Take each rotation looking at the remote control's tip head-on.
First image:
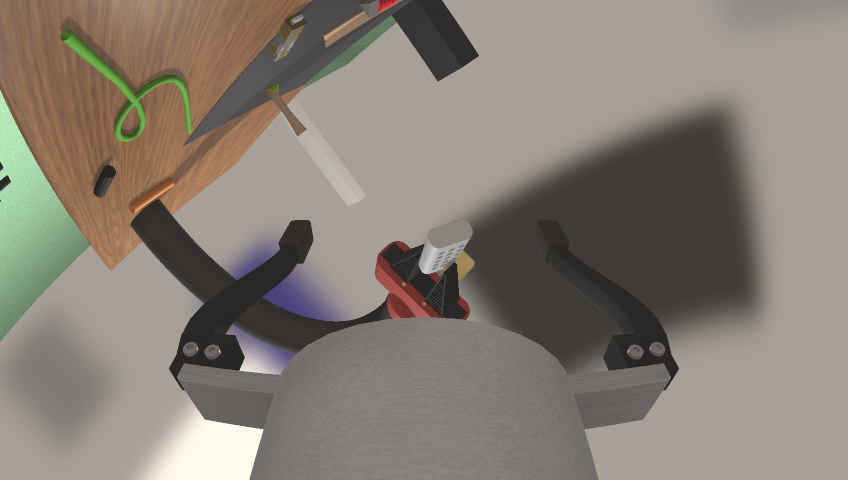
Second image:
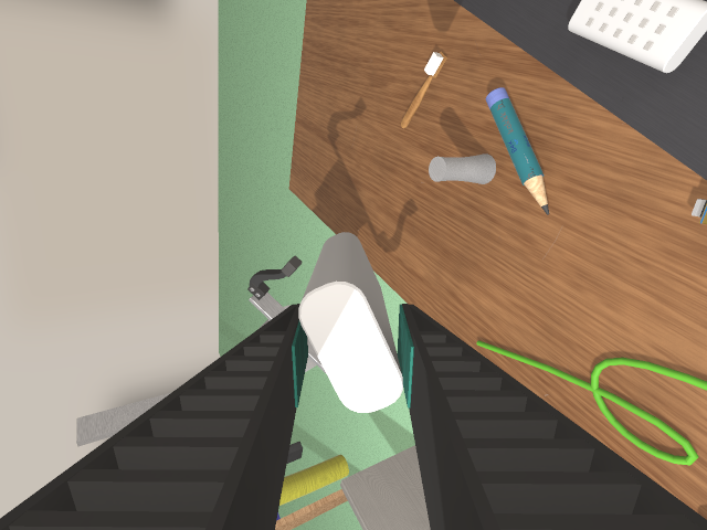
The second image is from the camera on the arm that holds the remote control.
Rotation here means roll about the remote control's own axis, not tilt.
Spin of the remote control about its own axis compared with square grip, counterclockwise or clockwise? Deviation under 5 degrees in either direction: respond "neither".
Clockwise
